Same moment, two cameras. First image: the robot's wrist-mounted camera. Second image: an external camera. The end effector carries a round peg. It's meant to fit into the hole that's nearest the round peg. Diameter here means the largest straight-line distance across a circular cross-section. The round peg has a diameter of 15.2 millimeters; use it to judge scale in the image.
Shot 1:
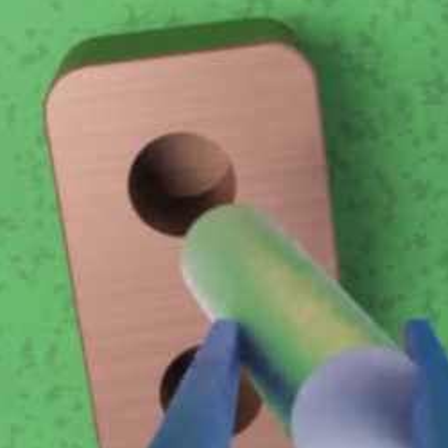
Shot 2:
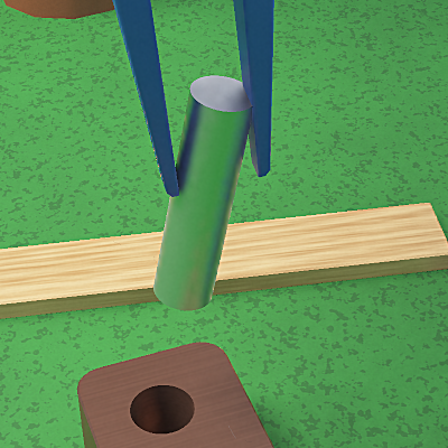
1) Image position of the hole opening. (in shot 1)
[182, 185]
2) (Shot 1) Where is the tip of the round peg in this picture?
[234, 256]
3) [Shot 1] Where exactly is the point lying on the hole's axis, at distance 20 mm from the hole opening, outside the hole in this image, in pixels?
[181, 217]
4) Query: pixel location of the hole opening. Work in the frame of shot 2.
[162, 409]
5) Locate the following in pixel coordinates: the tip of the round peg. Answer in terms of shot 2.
[182, 290]
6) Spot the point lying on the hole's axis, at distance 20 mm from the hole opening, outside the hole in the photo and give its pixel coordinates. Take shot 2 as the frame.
[158, 358]
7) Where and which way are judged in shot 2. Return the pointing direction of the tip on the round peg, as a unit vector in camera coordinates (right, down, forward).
[-0.14, 0.79, 0.59]
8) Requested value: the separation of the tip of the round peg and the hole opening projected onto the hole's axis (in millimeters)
42.3
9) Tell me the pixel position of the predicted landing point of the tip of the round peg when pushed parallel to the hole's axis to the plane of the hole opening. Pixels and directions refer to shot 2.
[188, 403]
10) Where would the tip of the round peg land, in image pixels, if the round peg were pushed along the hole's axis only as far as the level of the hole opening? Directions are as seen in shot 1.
[227, 182]
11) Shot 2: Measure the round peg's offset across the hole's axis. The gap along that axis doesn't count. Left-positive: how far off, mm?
-7.3 mm
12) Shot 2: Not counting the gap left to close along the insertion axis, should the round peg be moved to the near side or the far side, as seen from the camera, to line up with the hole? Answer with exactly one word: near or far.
near
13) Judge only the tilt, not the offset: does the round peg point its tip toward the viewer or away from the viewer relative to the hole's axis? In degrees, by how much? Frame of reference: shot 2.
1.8° toward
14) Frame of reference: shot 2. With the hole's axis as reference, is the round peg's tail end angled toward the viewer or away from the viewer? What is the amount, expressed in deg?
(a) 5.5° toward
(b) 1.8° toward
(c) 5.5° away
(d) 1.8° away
d
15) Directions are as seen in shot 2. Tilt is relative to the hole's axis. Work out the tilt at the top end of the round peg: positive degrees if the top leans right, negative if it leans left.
+11.1°
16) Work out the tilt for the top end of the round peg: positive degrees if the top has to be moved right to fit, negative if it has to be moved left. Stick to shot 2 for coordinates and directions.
-11.1°
